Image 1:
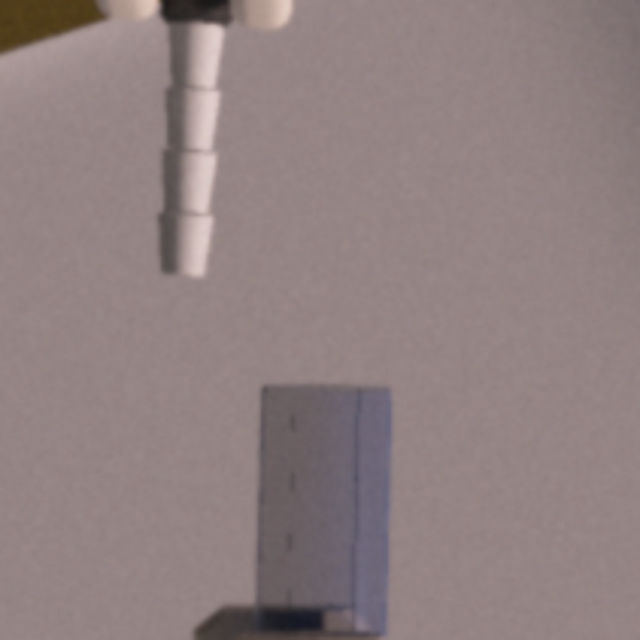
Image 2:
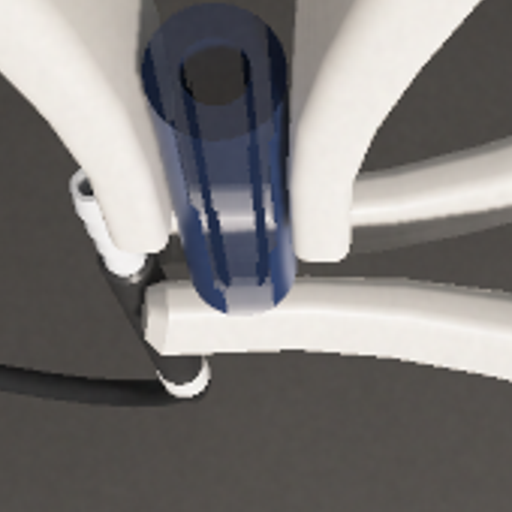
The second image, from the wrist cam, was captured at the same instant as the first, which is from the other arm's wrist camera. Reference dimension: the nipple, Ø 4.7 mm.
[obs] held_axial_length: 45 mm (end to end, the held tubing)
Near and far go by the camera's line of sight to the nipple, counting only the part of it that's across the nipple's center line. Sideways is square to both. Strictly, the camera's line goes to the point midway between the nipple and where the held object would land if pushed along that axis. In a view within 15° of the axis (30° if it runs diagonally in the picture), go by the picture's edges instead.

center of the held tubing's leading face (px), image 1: (326, 386)
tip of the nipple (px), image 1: (182, 273)
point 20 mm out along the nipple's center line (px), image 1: (169, 506)
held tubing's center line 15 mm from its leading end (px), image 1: (322, 579)
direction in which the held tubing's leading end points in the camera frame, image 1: [0.02, -1.00, 0.05]
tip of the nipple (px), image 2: (88, 184)
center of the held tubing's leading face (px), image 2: (242, 265)
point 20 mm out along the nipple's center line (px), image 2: (45, 102)
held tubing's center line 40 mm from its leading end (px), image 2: (219, 100)
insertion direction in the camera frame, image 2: [0.00, 0.16, 0.99]
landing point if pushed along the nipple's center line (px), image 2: (250, 290)
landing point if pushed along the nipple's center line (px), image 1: (332, 288)
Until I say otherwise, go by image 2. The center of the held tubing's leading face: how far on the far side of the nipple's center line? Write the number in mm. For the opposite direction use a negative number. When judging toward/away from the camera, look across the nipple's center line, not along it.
-17
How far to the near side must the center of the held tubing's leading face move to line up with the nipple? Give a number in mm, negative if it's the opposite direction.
-17
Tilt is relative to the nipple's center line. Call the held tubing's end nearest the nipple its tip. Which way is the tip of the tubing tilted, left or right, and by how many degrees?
Left, 3 degrees
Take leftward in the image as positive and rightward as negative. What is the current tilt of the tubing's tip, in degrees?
3°
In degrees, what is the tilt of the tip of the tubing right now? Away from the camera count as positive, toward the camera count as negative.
+3°
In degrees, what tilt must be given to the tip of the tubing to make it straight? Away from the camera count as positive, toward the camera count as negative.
-3°
